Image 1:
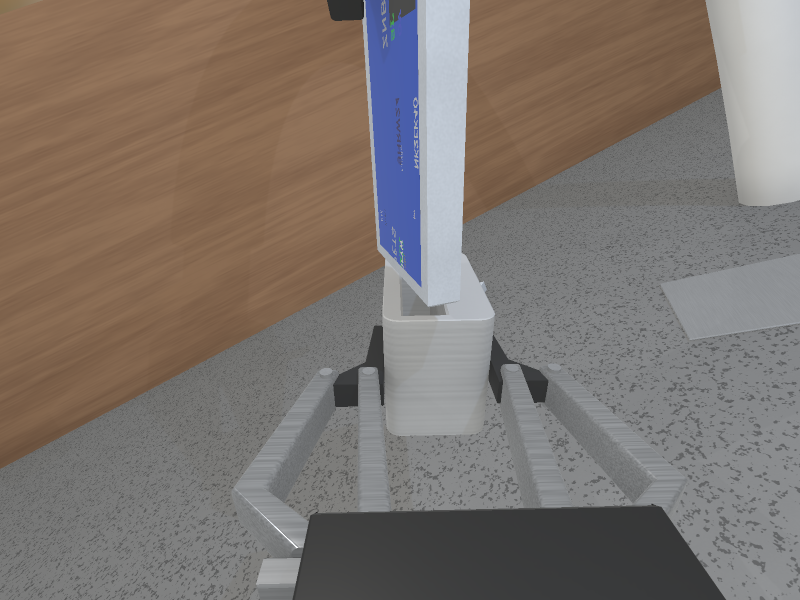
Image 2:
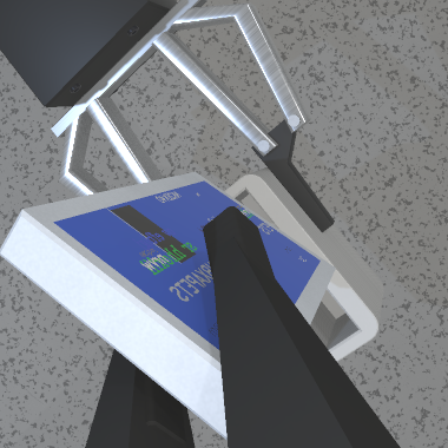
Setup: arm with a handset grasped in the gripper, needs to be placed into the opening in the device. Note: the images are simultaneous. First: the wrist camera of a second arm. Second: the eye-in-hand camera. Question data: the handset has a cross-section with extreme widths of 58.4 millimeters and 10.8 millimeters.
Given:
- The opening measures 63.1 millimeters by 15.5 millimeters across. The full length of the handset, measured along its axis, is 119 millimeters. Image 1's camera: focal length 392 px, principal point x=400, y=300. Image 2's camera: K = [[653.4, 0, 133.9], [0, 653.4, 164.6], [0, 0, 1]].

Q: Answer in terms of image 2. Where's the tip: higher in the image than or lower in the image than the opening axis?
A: higher
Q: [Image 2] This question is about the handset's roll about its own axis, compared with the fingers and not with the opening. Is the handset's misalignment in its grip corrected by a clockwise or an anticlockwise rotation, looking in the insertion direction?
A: Clockwise
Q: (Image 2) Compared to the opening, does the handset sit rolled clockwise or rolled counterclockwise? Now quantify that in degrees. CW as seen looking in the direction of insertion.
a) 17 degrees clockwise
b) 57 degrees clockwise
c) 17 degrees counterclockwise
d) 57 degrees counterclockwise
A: c
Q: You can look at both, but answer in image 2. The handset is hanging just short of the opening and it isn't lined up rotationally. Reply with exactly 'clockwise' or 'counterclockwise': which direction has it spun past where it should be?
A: counterclockwise
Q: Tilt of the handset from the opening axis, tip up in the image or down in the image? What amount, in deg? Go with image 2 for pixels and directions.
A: 1 degree down
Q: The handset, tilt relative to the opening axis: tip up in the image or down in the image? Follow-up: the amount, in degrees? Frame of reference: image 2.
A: 1 degree down
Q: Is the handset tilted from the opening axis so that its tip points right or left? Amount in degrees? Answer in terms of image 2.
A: 1 degree left
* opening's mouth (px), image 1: x=419, y=280
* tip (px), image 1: x=412, y=273
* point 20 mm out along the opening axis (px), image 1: x=420, y=234
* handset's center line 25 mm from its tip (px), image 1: x=410, y=206
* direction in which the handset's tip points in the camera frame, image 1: [0.04, 0.90, 0.44]
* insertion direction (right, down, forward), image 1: [0.01, 0.90, 0.43]
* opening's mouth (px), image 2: x=283, y=270
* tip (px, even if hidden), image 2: x=255, y=230
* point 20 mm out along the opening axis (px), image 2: x=273, y=283
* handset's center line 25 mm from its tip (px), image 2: x=239, y=241
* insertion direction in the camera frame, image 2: [0.39, -0.07, 0.92]
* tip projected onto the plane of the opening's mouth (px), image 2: x=261, y=225
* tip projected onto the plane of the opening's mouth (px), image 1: x=412, y=297
